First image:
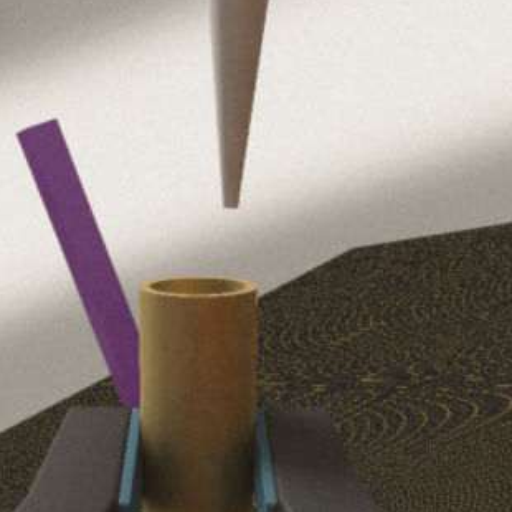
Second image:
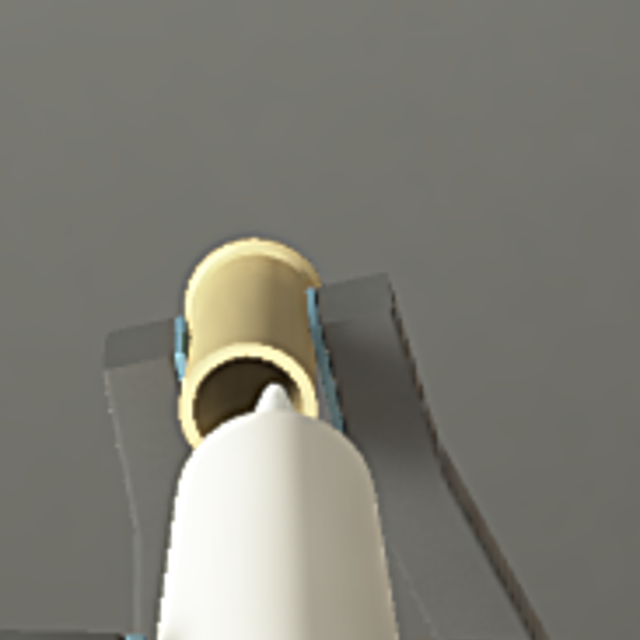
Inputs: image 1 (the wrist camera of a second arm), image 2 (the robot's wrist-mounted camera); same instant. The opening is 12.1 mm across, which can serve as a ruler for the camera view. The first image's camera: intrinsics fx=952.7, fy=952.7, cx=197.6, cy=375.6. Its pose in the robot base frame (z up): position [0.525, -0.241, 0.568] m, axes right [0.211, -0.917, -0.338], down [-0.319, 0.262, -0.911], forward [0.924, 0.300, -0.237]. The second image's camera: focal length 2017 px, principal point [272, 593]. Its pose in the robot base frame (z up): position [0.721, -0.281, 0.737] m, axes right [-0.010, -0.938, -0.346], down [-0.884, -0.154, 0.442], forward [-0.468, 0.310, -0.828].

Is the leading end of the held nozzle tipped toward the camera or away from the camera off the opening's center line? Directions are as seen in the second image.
Away

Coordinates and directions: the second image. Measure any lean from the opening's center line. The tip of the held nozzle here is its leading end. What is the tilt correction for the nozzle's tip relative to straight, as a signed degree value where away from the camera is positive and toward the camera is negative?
-4°

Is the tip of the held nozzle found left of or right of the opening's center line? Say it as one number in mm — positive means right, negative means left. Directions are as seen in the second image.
3

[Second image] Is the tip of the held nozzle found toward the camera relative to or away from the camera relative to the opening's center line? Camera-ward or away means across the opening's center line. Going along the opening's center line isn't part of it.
Toward

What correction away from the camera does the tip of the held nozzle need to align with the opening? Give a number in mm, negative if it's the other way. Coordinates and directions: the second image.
5

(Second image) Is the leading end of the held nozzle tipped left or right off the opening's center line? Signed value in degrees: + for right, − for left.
-1
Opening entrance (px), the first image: [198, 285]
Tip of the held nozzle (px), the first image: [230, 208]
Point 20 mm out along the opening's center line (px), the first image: [198, 117]
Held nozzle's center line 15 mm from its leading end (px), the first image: [234, 83]
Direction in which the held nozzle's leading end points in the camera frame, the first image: [-0.03, 0.98, 0.20]
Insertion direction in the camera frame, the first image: [0.00, 0.97, 0.26]
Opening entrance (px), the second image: [248, 409]
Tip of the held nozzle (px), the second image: [275, 394]
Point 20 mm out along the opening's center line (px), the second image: [242, 476]
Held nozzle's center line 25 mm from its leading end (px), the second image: [276, 464]
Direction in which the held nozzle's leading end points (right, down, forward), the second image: [0.00, -0.35, 0.94]
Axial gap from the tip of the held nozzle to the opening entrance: 9 mm
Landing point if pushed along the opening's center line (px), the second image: [276, 366]
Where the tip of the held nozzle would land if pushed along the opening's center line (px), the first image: [229, 280]

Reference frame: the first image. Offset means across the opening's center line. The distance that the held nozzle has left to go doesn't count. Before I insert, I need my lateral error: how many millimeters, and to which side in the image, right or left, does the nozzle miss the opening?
4 mm, right

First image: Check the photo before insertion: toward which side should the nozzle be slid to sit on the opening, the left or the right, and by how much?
The left, 4 mm

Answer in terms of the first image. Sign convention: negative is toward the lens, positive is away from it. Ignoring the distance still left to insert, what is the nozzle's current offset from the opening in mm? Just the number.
4

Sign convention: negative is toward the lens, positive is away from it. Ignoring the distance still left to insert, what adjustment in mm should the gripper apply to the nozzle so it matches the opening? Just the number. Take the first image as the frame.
-4
